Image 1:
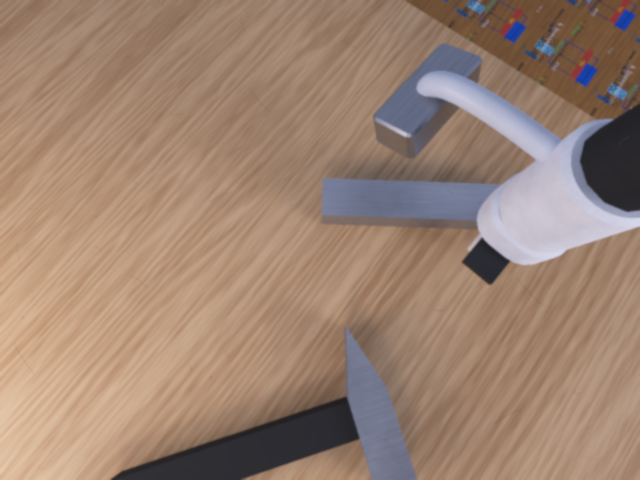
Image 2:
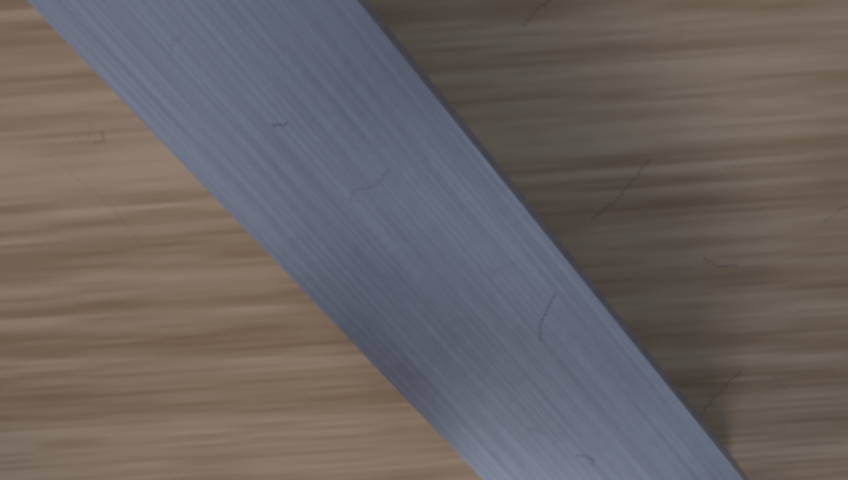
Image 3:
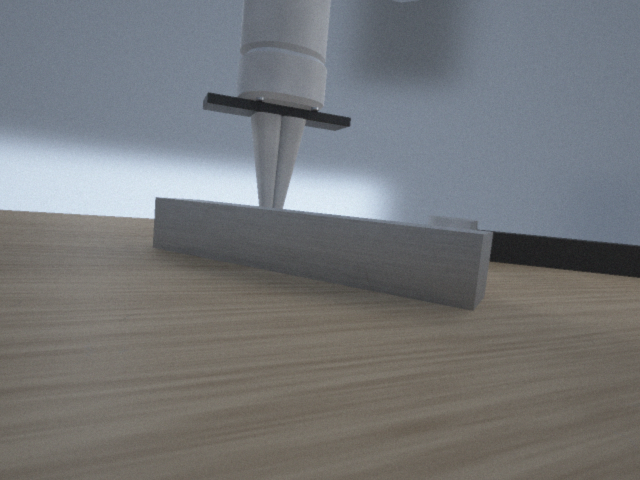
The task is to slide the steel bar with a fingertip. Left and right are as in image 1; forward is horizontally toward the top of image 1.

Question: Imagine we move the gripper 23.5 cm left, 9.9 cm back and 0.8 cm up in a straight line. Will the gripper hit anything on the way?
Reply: No.
